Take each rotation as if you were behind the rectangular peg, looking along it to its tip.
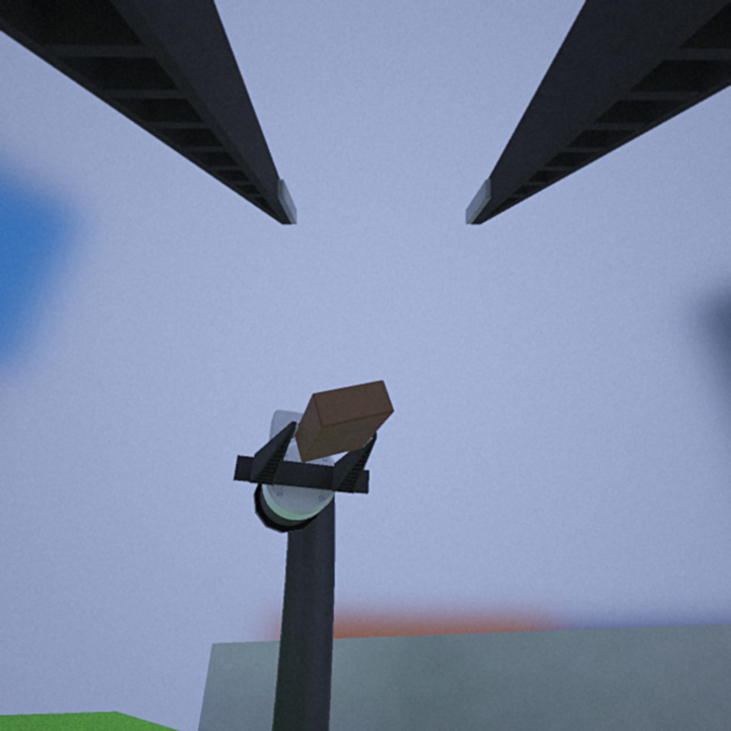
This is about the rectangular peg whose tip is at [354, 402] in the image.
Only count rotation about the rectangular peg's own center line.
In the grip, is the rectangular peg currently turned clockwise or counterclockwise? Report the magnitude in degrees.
21° clockwise
